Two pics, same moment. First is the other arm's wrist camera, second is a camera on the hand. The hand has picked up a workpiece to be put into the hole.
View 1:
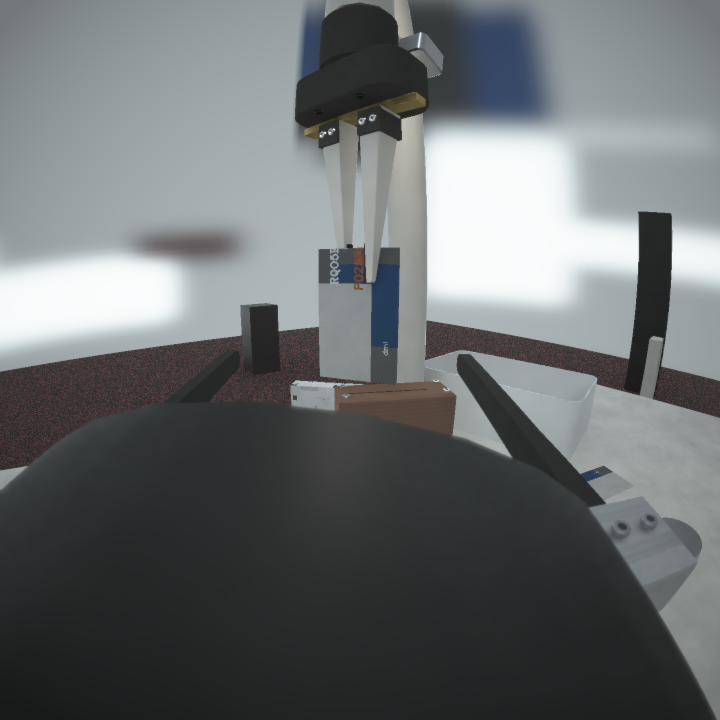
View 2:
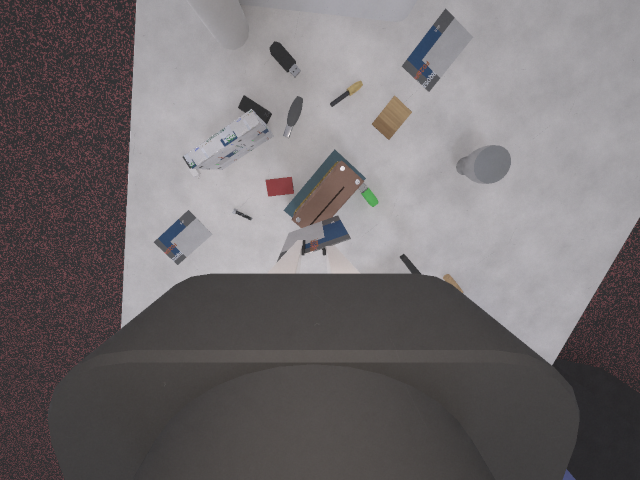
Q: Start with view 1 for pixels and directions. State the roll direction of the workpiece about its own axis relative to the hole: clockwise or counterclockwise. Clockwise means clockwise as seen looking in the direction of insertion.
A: clockwise
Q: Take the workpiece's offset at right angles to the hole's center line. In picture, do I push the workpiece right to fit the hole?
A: Yes
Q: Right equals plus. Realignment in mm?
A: 21.3 mm
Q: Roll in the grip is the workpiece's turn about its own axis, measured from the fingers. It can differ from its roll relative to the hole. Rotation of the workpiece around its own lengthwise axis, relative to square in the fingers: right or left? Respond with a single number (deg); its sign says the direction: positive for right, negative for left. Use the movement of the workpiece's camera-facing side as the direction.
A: 20
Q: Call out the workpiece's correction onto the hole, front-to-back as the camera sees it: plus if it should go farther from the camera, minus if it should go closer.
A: +4.9 mm
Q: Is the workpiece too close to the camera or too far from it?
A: Too close
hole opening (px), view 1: (388, 391)
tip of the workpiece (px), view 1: (357, 380)
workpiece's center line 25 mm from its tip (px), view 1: (357, 343)
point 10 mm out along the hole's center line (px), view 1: (389, 377)
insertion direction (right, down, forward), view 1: [0.00, 0.97, 0.24]
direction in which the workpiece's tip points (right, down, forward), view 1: [0.00, 0.97, 0.24]
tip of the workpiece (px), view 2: (313, 224)
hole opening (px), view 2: (326, 206)
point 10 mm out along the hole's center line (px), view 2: (327, 208)
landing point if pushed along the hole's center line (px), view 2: (313, 222)
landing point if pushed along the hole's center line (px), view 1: (357, 393)
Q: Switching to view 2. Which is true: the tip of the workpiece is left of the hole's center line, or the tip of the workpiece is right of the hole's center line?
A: left
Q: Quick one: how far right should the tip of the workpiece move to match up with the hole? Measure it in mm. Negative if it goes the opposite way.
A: 13.9
